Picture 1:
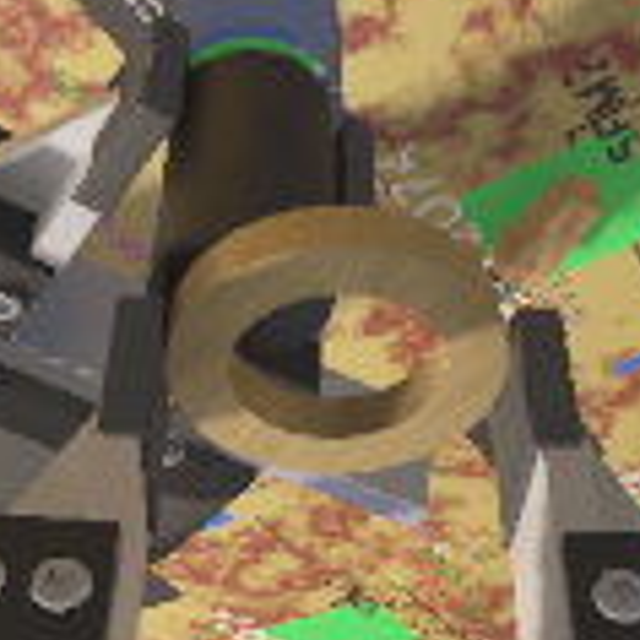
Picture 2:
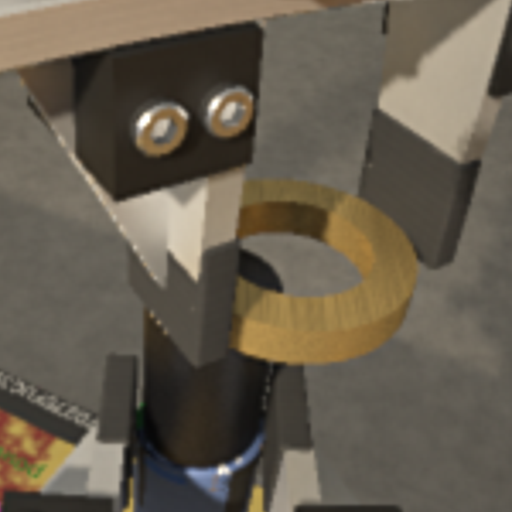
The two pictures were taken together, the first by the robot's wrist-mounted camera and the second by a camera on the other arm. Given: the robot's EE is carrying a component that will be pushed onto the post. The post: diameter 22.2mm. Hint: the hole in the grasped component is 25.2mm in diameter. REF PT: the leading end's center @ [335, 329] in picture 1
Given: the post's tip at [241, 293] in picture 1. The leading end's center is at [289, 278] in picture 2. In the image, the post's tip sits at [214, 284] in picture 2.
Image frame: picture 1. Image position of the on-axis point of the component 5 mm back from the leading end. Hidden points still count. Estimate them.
[337, 360]

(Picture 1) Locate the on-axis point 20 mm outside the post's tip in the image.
[233, 428]

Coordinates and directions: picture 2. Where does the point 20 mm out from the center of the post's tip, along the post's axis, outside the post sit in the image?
[223, 178]

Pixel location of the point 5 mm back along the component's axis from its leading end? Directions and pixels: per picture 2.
[293, 253]

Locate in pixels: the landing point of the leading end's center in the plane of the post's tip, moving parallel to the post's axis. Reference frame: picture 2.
[288, 281]

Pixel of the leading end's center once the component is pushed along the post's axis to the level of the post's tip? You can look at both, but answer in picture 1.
[335, 325]

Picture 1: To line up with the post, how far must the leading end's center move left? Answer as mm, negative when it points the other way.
11.2

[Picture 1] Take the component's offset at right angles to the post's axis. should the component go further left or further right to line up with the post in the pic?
further left

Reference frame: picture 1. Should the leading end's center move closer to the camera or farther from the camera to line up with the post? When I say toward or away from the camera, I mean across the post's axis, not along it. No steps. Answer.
Closer

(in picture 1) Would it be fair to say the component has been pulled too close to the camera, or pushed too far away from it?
pushed

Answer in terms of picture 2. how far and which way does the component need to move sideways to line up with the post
11.8 mm left
